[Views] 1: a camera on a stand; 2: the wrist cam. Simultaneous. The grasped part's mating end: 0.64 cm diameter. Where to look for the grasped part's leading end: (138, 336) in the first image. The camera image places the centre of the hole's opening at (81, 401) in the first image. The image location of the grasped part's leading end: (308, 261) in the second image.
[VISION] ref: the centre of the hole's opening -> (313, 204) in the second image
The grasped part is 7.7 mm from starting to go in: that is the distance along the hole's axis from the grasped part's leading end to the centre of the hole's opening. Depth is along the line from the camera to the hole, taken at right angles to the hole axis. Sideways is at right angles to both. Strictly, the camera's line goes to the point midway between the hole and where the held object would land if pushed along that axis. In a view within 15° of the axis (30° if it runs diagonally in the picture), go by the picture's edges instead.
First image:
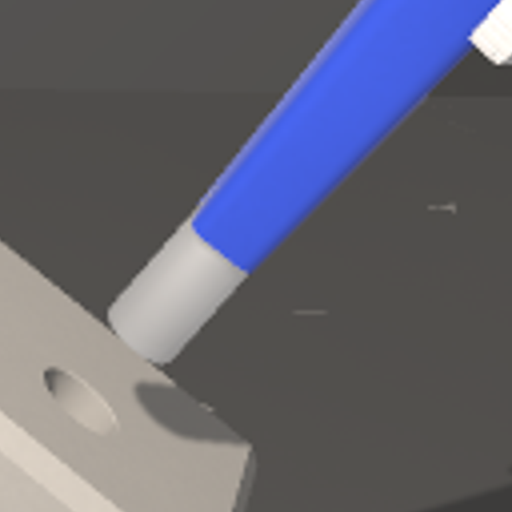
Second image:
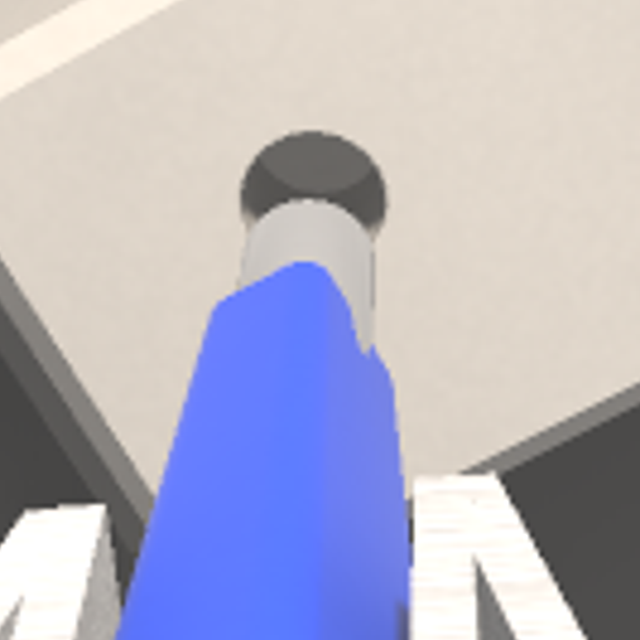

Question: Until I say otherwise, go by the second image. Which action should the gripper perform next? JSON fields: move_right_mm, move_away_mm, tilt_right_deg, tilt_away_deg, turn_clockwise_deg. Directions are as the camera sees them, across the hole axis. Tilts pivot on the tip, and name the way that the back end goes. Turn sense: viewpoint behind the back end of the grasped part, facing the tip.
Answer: {"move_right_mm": 0.0, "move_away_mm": 0.0, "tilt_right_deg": 0, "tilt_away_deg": 0, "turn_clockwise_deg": 0}
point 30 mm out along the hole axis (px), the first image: (309, 143)
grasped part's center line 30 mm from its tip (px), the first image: (370, 73)
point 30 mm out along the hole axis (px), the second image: (293, 455)
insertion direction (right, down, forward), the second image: [0.01, -0.49, 0.87]
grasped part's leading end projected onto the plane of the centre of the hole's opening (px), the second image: (313, 204)
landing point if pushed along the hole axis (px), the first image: (81, 401)
